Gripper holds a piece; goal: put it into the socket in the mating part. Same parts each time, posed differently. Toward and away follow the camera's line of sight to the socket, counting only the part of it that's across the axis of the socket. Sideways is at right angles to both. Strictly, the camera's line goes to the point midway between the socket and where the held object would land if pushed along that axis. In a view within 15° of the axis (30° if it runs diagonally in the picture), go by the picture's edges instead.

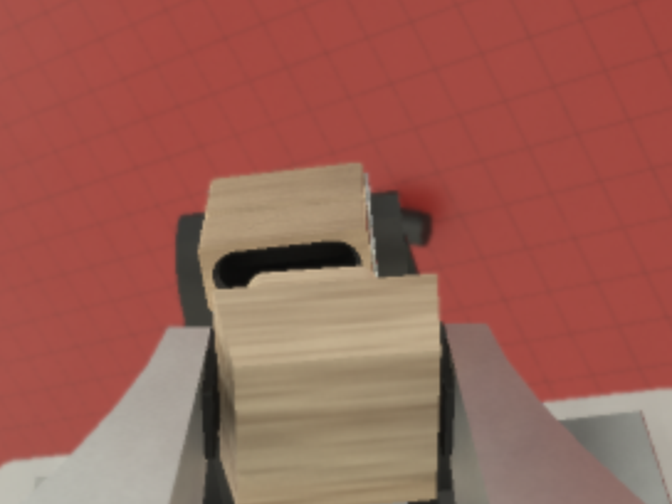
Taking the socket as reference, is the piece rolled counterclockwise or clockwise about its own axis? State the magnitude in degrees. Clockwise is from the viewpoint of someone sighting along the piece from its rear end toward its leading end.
7° clockwise

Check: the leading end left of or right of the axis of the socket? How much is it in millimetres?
3.9 mm right

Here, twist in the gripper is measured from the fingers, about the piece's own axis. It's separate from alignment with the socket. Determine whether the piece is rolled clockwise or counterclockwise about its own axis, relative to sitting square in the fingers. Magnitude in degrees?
0°

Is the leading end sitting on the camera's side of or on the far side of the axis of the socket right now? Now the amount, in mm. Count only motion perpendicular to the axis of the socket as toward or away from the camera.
3.0 mm to the camera's side
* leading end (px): x=311, y=282
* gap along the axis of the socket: 7.6 mm

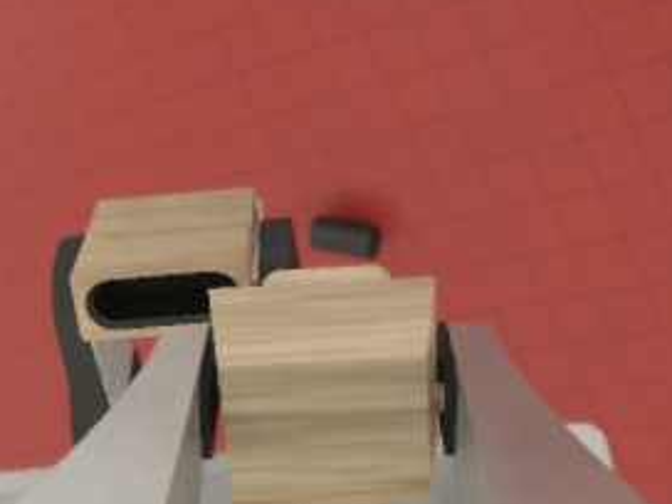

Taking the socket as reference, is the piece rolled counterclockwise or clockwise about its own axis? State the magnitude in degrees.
2° clockwise

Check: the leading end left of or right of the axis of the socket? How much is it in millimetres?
24.2 mm right

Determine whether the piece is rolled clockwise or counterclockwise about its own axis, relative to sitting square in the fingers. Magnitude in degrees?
3° counterclockwise

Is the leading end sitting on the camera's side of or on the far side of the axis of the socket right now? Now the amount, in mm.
6.5 mm to the camera's side
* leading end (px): x=326, y=281
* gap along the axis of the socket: 0.2 mm

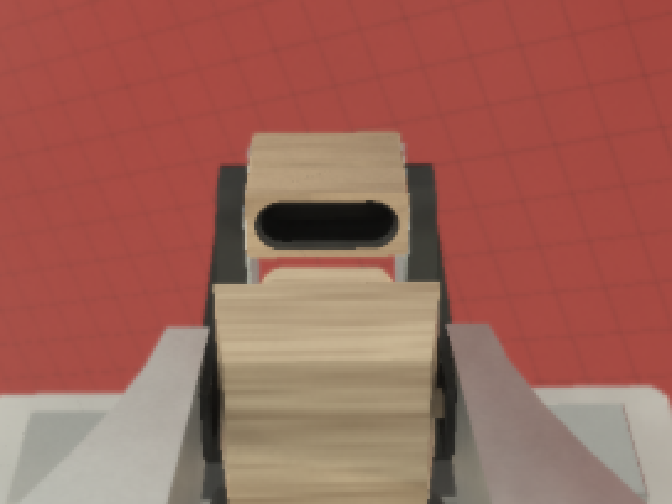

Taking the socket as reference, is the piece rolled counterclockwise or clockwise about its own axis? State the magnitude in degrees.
0°

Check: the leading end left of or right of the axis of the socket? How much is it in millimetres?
0.0 mm

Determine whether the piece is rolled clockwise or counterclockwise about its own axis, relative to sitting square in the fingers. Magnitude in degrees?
0°

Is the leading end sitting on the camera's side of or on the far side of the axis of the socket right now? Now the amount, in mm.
0.0 mm
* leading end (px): x=327, y=281
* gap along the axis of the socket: 16.1 mm

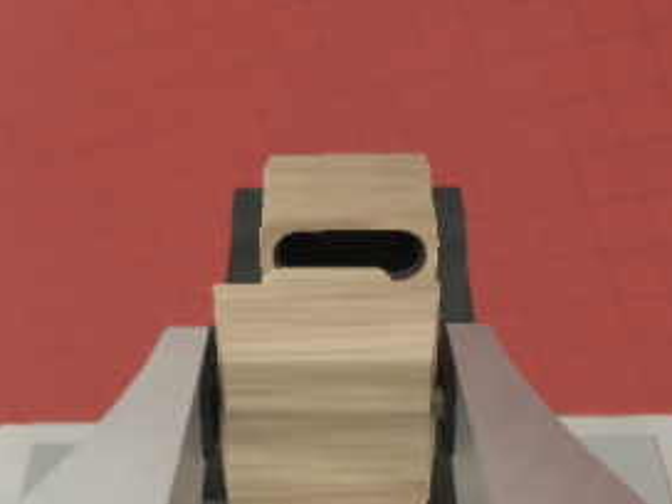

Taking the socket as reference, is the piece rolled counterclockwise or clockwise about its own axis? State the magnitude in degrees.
0°

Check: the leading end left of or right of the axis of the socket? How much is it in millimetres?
3.6 mm left

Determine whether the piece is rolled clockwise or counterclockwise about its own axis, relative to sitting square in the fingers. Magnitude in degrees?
0°

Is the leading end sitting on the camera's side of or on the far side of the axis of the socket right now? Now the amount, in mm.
1.6 mm to the far side
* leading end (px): x=327, y=281
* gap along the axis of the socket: 4.2 mm

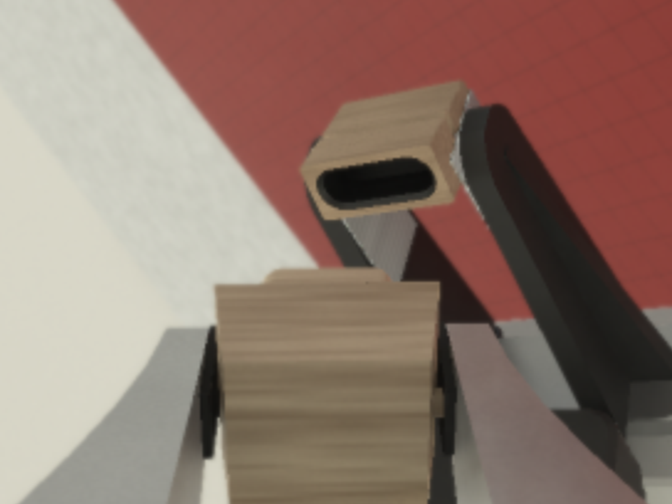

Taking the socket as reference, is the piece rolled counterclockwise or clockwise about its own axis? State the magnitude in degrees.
23° clockwise

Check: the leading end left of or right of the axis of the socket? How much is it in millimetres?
0.9 mm right

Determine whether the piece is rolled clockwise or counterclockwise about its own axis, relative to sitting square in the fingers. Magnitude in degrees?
0°

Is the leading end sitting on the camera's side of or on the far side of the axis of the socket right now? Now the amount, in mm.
5.8 mm to the camera's side
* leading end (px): x=327, y=281
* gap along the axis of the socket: 30.9 mm

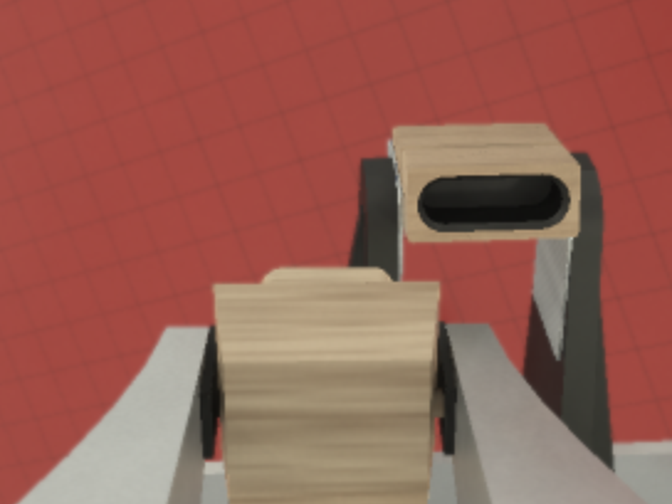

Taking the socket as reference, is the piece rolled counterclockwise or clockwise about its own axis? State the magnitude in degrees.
0°

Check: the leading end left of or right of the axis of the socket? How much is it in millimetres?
27.9 mm left

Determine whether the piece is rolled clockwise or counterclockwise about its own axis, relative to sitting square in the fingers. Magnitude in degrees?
0°

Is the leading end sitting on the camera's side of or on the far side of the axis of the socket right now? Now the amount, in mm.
2.5 mm to the far side
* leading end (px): x=327, y=281
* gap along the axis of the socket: 3.1 mm

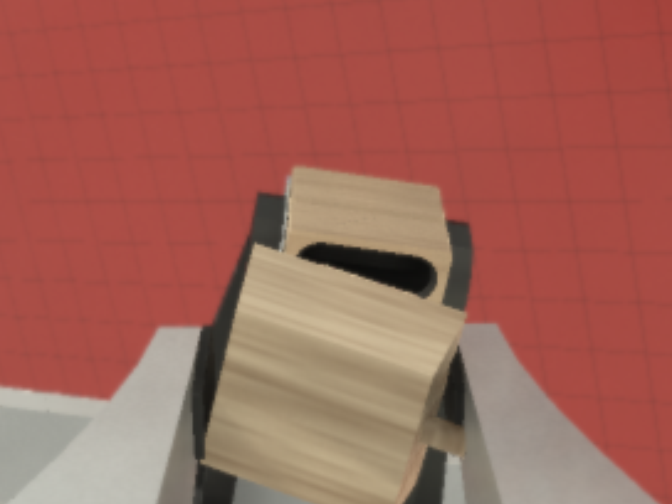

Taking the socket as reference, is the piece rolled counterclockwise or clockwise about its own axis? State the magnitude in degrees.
3° clockwise

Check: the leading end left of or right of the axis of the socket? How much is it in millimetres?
0.2 mm left

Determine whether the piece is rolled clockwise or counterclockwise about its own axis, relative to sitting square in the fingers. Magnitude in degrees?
14° clockwise

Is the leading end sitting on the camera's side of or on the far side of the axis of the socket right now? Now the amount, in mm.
4.3 mm to the camera's side
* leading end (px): x=365, y=292
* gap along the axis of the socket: 12.1 mm

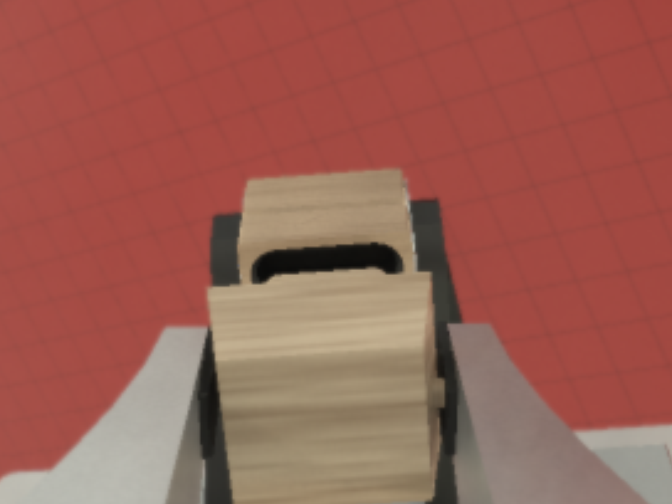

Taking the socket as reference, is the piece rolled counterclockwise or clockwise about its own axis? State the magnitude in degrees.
0°

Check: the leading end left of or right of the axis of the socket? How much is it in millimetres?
0.0 mm

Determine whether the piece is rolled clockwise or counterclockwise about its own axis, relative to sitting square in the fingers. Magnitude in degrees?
4° counterclockwise

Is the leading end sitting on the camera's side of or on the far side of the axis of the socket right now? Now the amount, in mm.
0.1 mm to the camera's side
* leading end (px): x=326, y=284
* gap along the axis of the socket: 3.8 mm
